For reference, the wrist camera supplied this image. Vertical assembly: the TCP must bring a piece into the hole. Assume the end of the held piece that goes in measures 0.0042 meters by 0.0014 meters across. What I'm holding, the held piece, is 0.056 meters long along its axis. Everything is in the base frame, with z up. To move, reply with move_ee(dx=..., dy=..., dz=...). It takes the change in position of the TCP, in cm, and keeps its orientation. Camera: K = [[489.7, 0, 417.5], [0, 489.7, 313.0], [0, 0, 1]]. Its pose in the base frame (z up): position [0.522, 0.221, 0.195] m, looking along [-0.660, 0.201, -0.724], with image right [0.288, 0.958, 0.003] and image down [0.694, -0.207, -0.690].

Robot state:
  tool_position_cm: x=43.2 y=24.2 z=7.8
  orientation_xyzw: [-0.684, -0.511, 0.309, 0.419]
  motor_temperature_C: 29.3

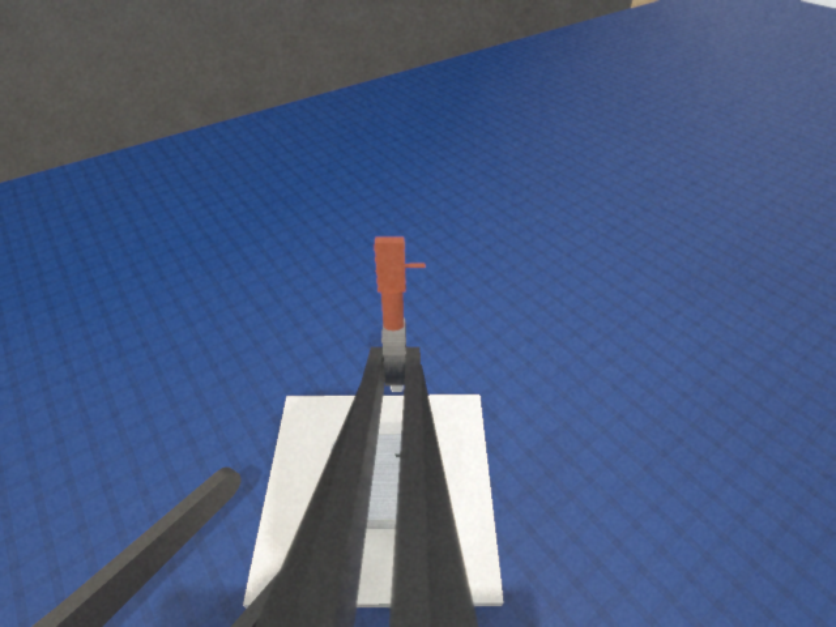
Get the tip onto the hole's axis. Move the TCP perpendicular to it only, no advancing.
move_ee(dx=-0.6, dy=0.1, dz=0.0)
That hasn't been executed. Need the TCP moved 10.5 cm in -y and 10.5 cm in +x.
move_ee(dx=10.5, dy=-10.5, dz=0.0)
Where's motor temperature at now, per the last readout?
29.3 C
